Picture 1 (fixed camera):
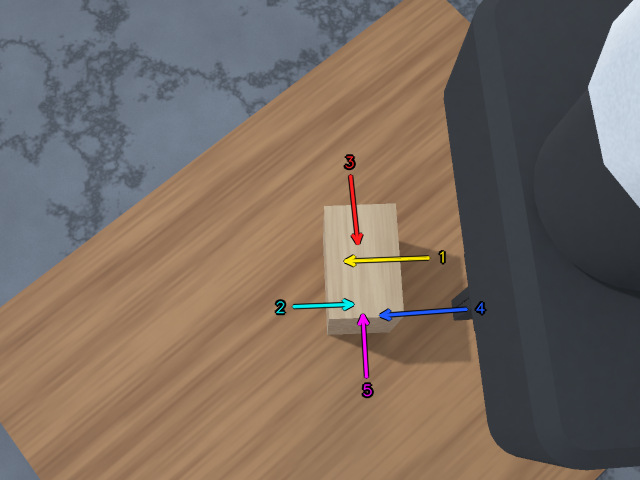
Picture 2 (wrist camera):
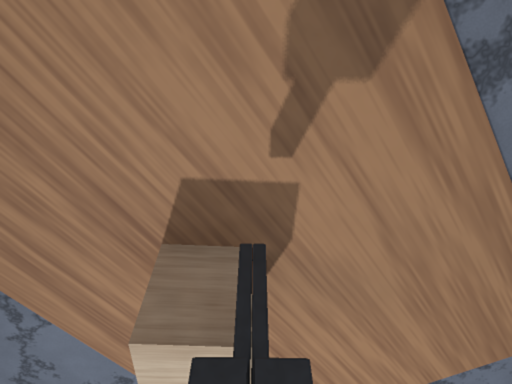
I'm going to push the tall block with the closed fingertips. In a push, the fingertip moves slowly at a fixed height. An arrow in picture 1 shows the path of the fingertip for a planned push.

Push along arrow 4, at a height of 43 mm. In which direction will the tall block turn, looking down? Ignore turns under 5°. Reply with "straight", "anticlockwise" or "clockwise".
clockwise
